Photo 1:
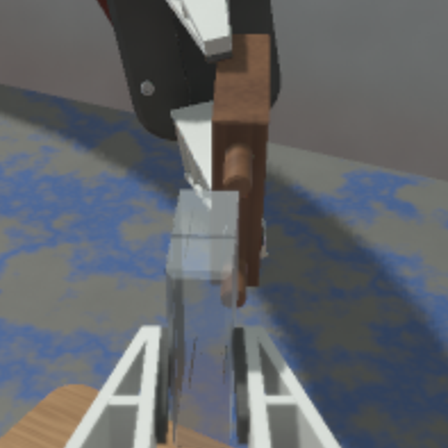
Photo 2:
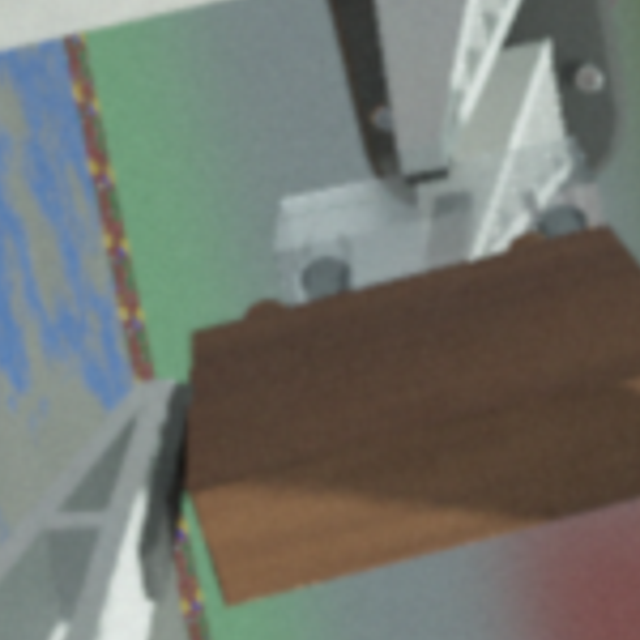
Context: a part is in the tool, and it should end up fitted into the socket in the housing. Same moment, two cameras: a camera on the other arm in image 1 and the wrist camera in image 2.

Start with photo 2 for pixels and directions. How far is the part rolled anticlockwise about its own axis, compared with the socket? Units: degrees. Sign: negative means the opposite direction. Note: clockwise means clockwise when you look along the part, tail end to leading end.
1
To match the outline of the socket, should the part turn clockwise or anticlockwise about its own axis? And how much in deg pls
clockwise, 1 deg
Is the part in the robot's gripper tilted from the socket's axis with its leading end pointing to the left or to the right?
left
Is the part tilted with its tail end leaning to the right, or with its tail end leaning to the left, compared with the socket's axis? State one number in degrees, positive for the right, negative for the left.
5
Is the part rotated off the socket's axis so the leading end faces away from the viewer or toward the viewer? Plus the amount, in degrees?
toward, 1 deg
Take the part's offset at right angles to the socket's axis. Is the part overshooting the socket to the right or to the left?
left
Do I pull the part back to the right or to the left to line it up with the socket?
right
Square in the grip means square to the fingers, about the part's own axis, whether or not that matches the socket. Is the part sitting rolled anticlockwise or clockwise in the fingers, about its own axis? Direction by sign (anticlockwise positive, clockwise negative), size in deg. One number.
11
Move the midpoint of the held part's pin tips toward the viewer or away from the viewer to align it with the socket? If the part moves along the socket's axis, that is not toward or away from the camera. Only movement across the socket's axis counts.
away
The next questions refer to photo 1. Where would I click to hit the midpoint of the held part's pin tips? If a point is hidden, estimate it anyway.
[235, 248]
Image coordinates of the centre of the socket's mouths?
[210, 283]
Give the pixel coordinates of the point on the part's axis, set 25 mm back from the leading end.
[238, 177]
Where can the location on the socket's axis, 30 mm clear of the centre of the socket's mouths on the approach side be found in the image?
[220, 197]
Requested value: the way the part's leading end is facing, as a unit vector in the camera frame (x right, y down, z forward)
[-0.06, 0.72, -0.69]
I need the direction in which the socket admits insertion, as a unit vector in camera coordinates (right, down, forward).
[-0.08, 0.66, -0.75]
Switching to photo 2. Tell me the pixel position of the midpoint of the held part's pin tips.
[397, 287]
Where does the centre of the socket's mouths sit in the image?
[443, 256]
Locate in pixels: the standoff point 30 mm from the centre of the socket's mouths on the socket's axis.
[458, 343]
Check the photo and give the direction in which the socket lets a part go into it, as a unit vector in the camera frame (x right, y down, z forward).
[-0.04, -0.39, 0.92]
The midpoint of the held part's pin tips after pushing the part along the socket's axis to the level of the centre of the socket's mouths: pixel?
[393, 236]
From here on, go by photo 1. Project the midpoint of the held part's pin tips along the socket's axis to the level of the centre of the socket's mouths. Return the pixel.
[230, 306]
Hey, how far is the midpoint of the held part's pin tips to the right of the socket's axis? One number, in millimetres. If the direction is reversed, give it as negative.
4.1
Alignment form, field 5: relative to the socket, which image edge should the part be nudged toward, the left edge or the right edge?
Left edge
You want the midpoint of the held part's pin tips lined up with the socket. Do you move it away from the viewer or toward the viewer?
toward
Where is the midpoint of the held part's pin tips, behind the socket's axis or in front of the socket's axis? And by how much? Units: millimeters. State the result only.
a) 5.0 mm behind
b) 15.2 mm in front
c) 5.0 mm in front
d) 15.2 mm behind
a
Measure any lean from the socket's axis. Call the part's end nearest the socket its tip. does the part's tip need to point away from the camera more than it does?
no
